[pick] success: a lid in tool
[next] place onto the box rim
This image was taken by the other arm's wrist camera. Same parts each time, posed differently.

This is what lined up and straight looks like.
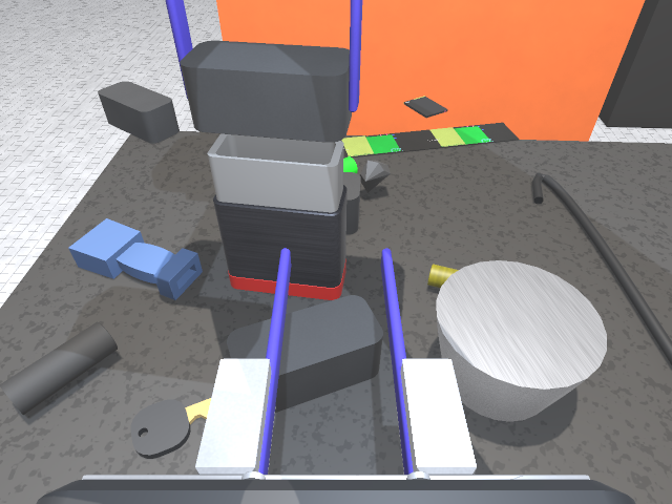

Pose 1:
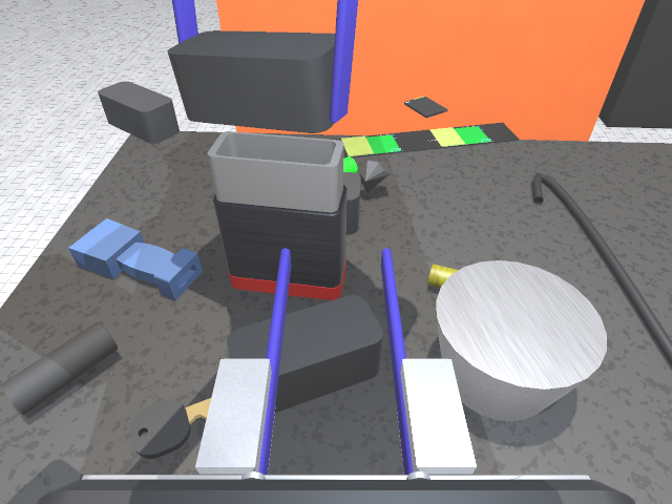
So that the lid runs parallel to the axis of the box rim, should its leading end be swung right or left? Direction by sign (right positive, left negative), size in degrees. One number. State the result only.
-4.5

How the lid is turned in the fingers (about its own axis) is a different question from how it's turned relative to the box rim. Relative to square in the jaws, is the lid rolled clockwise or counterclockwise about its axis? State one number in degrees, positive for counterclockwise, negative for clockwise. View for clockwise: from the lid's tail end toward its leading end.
8.7

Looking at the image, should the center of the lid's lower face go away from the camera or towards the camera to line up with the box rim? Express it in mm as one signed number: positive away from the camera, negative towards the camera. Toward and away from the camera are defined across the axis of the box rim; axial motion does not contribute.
4.1

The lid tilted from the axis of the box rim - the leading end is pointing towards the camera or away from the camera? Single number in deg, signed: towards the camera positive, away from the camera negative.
3.2

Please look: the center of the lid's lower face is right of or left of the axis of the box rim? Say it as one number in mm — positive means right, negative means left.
-2.7
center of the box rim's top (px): (276, 148)

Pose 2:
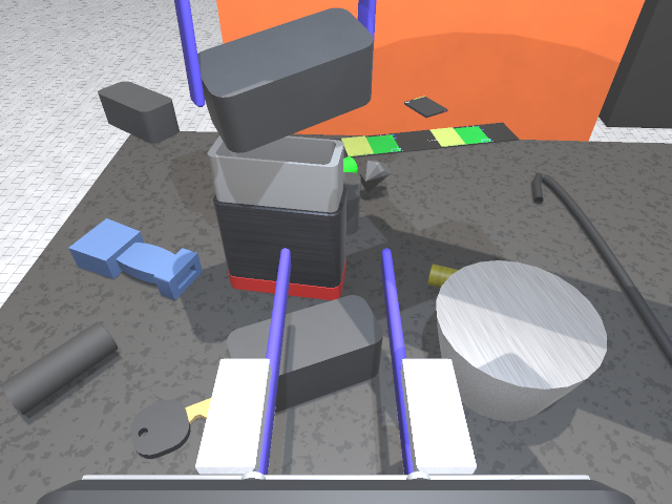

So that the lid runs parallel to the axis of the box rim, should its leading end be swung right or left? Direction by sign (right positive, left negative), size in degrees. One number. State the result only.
-3.6

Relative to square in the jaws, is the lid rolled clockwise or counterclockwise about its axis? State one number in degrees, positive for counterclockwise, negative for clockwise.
1.9

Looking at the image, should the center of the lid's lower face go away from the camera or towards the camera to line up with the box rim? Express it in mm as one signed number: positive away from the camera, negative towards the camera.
2.2

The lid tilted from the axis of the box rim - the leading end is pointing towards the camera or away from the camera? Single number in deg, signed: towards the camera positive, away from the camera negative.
-14.8

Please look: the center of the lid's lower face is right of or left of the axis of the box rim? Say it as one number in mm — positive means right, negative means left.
8.0
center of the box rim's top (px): (276, 148)
